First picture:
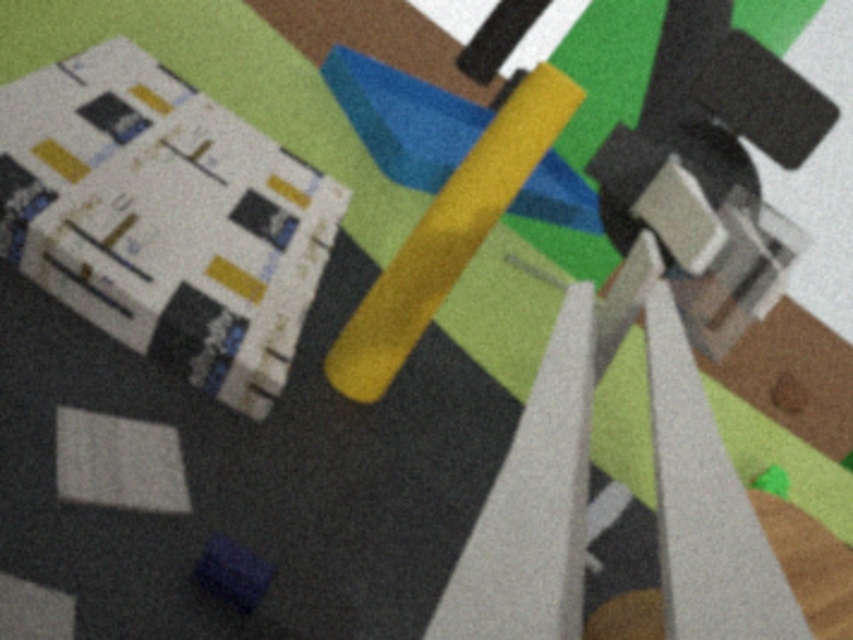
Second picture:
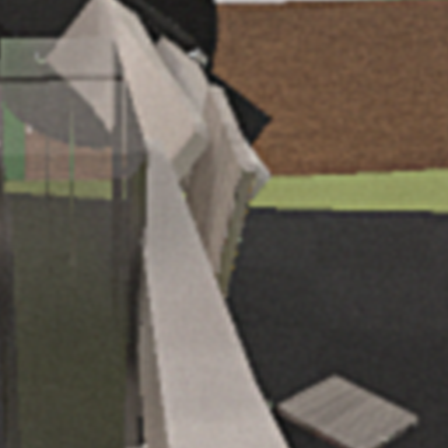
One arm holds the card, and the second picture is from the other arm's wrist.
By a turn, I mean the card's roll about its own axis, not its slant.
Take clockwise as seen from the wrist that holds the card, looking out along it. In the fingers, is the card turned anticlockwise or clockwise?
clockwise

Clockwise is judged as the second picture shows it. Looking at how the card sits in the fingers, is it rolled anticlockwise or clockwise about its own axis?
anticlockwise
